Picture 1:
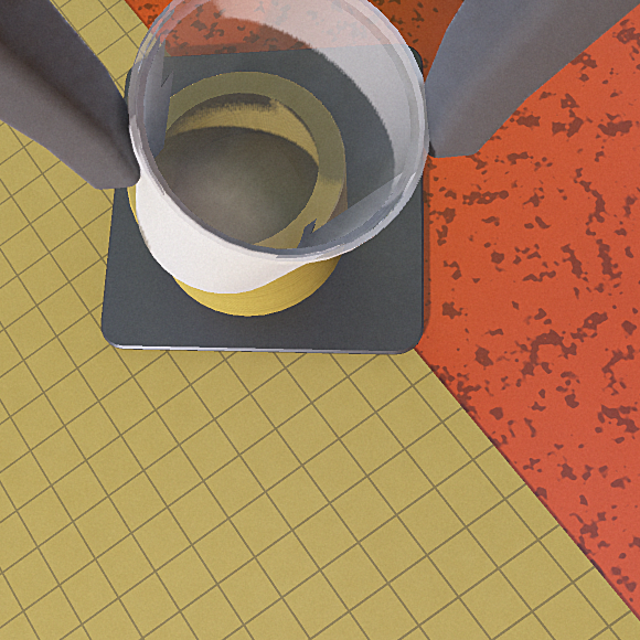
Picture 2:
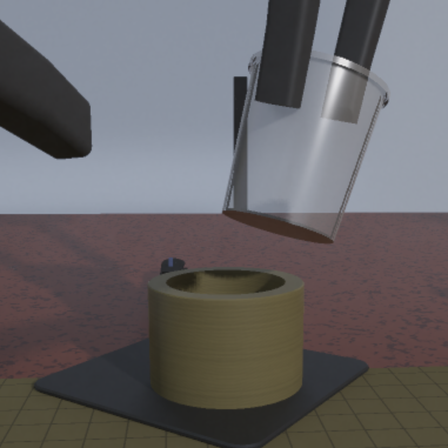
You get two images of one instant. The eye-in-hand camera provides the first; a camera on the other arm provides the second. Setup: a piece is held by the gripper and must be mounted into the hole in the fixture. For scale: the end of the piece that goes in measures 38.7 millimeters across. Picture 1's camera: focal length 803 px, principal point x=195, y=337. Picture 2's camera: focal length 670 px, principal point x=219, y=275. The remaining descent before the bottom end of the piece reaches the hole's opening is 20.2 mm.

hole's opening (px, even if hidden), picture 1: x=233, y=168
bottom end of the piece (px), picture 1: x=223, y=207
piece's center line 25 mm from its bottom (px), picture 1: x=247, y=168
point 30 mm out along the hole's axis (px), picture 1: x=212, y=104
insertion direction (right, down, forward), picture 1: [0.19, 0.26, 0.95]
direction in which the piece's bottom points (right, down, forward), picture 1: [-0.14, 0.13, 0.98]
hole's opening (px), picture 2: x=225, y=281
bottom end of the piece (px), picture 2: x=277, y=227
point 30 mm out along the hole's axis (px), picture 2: x=225, y=196
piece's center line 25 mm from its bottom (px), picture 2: x=297, y=156
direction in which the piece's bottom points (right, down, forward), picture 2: [-0.27, 0.96, -0.03]
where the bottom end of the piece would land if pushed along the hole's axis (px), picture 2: x=276, y=286
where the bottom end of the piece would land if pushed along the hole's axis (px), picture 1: x=237, y=241
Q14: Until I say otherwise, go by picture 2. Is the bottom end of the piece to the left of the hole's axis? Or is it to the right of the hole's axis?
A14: right
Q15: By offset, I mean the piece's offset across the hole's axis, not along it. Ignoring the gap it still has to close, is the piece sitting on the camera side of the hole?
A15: Yes
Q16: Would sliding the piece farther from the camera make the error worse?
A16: No
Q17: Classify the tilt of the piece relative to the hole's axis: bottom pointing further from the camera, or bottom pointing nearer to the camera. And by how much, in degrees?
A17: 14° nearer
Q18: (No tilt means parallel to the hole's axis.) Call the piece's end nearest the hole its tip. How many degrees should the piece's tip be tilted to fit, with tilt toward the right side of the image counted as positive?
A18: 16°
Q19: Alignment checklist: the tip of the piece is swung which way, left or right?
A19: left
